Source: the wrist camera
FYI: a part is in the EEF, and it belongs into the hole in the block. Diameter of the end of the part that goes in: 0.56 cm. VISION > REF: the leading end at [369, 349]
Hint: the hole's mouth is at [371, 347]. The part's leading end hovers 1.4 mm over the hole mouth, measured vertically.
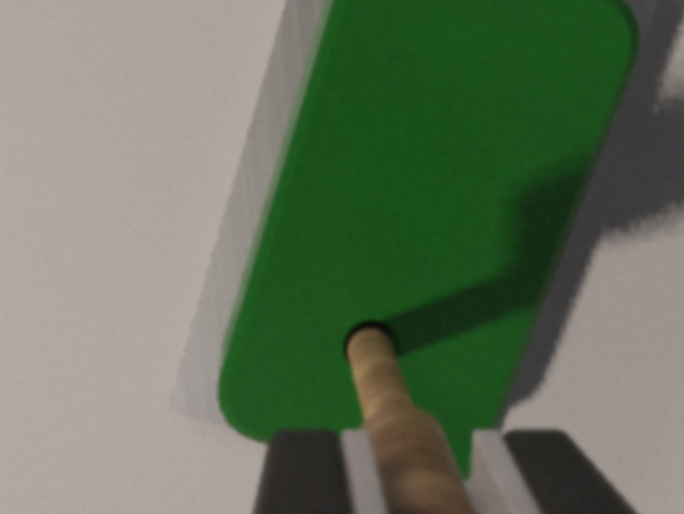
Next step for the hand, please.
It's lined up and straight, so push it straight in.
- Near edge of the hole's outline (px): [363, 321]
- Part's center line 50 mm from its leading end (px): [411, 488]
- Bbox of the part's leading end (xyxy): [348, 329, 391, 370]
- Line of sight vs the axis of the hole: 16°
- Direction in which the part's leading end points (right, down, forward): [-0.01, -0.37, 0.93]
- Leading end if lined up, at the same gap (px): [372, 349]
